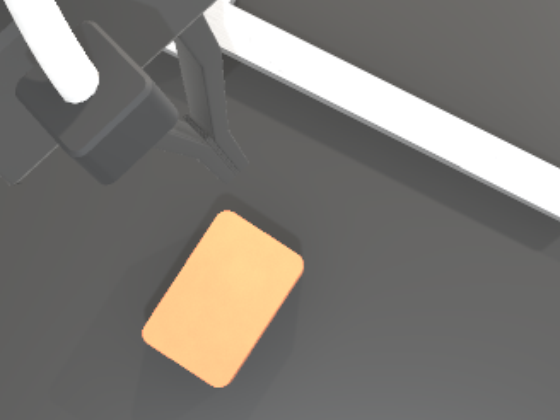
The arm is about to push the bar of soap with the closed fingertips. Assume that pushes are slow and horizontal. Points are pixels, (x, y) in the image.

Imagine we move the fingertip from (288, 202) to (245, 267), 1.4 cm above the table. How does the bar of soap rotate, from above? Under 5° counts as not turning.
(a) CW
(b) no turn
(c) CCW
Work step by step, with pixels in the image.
In the image, it goes mostly down.
The center of mass is at (224, 299).
The push's line passes through the center of mass.
Pushing down, through the center of mass, slides it with almost no turn.
Answer: b
